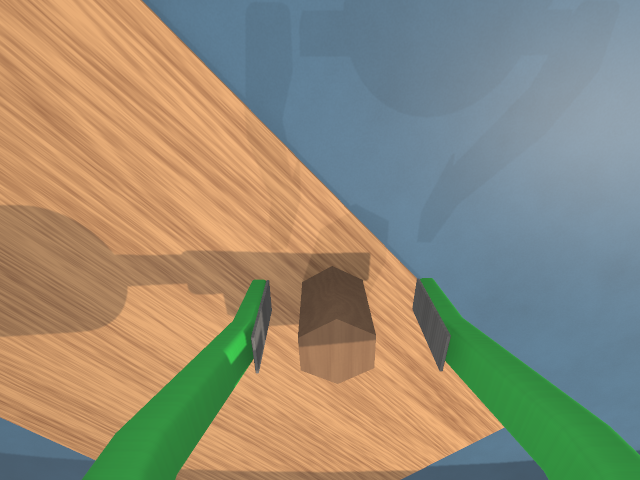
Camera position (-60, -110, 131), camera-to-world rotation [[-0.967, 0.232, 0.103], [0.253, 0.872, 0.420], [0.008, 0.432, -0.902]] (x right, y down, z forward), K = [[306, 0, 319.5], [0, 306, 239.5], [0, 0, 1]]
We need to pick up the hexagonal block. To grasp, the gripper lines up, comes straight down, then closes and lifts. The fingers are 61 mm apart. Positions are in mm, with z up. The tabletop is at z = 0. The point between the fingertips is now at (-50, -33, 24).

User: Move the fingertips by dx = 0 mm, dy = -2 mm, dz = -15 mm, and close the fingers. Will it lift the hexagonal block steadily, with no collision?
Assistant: No.

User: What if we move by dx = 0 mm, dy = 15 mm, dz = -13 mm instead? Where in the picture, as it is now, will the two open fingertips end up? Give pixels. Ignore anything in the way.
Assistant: (284, 303) and (410, 302)

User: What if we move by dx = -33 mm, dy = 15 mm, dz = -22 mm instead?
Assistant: (348, 279) and (470, 278)

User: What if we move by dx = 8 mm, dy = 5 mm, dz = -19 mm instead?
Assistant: (263, 283) and (388, 282)
